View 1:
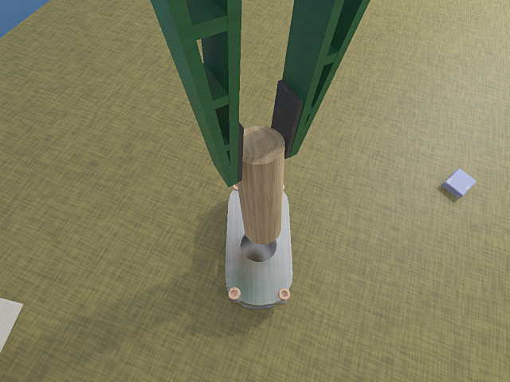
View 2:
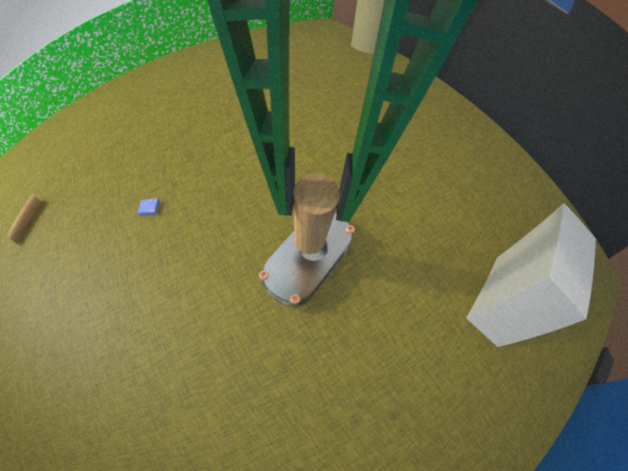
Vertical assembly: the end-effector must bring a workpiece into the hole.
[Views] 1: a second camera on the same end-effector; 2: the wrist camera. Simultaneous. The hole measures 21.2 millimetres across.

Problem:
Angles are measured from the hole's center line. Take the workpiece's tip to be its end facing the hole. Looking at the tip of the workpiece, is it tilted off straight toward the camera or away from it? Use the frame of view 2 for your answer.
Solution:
Away
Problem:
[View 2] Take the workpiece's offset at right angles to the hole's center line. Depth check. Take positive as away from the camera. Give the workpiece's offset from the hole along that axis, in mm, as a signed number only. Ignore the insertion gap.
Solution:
-2.8
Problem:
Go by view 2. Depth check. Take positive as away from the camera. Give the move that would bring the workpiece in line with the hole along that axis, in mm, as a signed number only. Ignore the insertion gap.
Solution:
+2.8
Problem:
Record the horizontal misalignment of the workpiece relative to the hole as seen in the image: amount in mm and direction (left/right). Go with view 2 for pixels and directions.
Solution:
2.9 mm left
